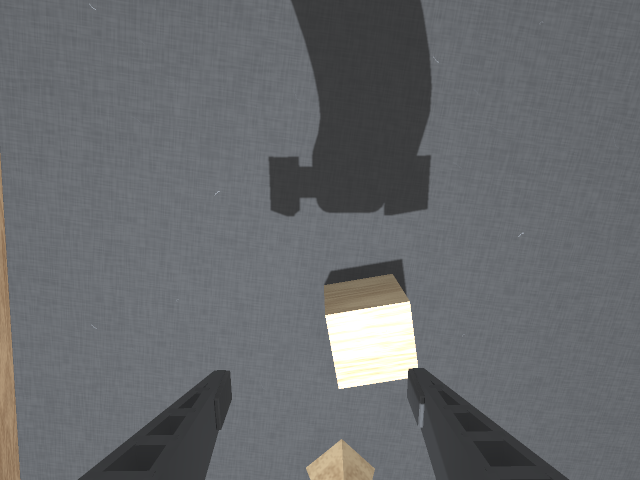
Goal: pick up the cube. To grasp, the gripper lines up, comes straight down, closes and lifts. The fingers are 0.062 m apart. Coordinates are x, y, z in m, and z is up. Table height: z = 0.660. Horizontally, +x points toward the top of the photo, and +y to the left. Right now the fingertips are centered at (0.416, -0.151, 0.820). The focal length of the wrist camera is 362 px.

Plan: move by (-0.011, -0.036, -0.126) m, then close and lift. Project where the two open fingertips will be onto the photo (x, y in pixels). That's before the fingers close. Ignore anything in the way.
(325, 286) and (414, 285)

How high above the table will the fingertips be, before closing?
0.034 m

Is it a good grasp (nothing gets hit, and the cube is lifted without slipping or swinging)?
No
